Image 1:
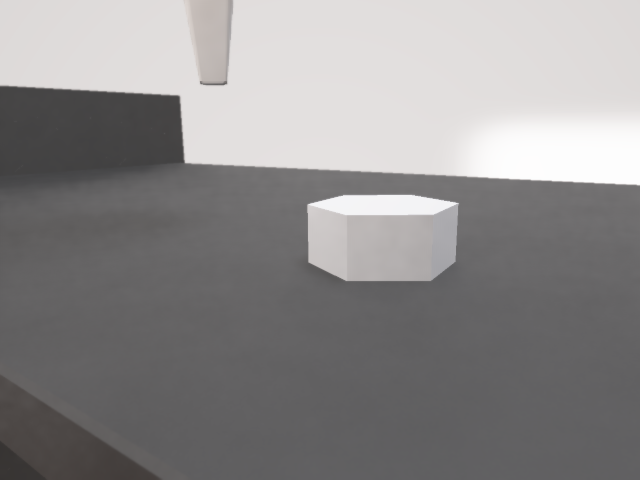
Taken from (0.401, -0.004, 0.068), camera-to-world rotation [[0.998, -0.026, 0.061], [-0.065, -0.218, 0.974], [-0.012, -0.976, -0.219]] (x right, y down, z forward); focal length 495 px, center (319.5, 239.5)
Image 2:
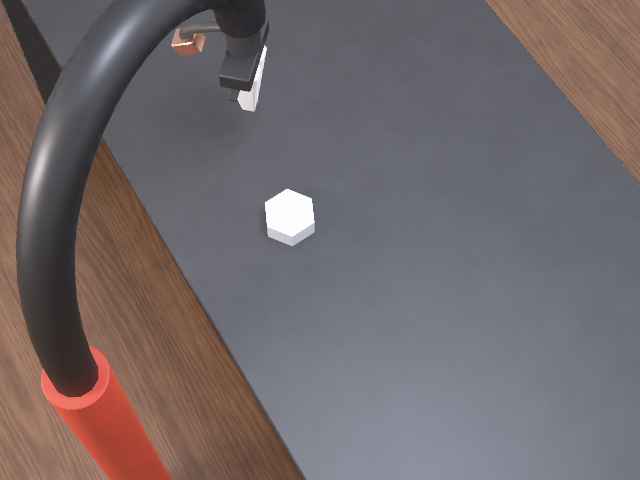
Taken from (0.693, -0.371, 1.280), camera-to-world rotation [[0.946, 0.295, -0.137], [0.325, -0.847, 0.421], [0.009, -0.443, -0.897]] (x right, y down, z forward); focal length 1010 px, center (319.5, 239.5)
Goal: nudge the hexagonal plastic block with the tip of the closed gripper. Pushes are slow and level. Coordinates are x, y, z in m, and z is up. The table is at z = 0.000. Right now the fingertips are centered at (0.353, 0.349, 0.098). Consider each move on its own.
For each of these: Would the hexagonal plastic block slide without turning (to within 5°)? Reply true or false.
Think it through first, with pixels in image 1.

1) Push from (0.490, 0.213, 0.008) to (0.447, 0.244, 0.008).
Center of mass: (382, 233)
Path: (482, 259) to (377, 246)
The line of the push goes through the center of mass.
That leaves almost no lever to turn it.
Answer: true

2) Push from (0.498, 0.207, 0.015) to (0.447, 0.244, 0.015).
Center of mass: (382, 233)
Path: (506, 246) to (379, 233)
The line of the push goes through the center of mass.
That leaves almost no lever to turn it.
Answer: true
